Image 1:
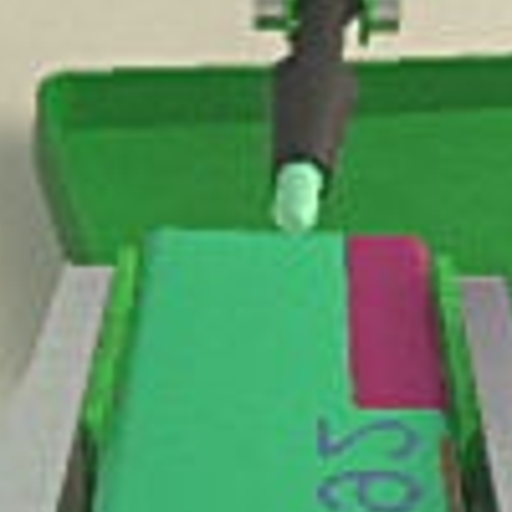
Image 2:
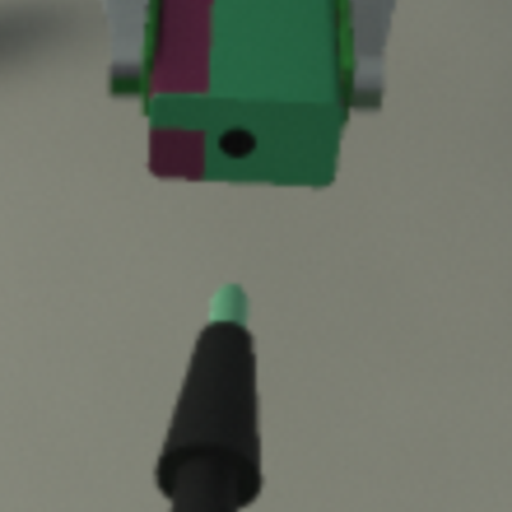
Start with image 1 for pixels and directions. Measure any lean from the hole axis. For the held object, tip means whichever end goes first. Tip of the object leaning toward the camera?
No
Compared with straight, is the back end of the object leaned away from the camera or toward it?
Toward the camera
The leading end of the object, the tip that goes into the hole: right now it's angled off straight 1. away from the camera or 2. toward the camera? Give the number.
1
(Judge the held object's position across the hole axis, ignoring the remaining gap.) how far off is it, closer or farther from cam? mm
farther, 4.7 mm
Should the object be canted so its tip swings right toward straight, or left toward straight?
Right
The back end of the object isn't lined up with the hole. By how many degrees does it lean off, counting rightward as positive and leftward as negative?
+4°
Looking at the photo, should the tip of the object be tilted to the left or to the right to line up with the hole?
To the right.
